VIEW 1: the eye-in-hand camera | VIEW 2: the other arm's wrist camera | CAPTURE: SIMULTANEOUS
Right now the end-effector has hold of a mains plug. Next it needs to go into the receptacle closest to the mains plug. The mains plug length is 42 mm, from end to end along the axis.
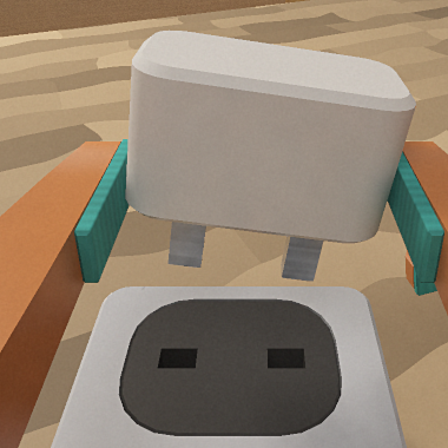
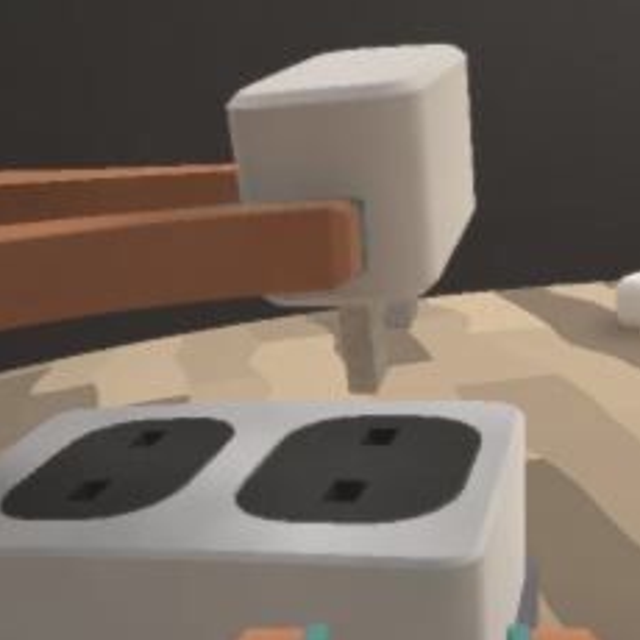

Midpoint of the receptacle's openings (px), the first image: (232, 358)
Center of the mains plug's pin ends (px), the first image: (241, 268)
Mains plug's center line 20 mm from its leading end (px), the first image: (256, 180)
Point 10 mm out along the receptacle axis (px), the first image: (230, 321)
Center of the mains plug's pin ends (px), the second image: (386, 351)
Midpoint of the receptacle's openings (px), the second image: (363, 462)
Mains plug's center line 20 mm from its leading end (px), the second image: (373, 221)
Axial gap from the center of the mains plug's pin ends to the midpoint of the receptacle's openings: 19 mm
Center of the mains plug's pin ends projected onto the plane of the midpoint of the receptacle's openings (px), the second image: (395, 467)
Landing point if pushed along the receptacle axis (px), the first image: (242, 337)

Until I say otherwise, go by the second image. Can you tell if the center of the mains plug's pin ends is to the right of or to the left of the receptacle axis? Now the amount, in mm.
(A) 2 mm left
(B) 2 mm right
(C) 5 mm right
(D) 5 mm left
C

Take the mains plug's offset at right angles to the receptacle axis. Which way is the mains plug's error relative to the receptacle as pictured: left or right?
Right

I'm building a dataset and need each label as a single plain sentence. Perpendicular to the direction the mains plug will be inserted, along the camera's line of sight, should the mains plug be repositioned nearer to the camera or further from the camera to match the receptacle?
It should be repositioned further from the camera.

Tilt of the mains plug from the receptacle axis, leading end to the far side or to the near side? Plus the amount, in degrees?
9 degrees to the far side

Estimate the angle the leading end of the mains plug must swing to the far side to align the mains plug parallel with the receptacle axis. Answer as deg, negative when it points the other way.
-9

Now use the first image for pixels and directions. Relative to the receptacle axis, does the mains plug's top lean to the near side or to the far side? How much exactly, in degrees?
0 degrees

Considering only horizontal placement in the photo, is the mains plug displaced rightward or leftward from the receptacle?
It's displaced rightward.

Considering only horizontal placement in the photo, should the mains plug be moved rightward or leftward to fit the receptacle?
It should be moved leftward.
